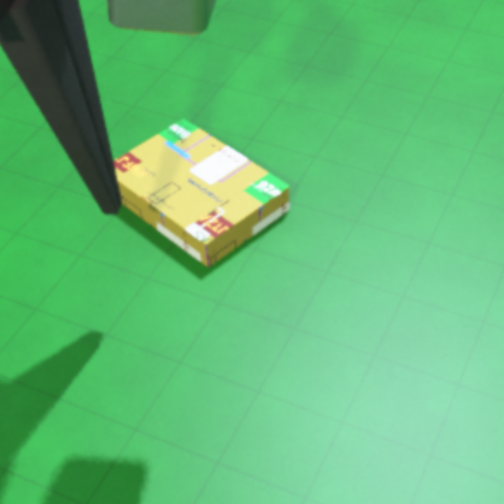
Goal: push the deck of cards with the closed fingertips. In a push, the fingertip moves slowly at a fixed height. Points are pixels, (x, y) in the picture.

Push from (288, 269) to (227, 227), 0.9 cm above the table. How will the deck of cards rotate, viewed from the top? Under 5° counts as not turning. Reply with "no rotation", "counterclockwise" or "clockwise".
no rotation
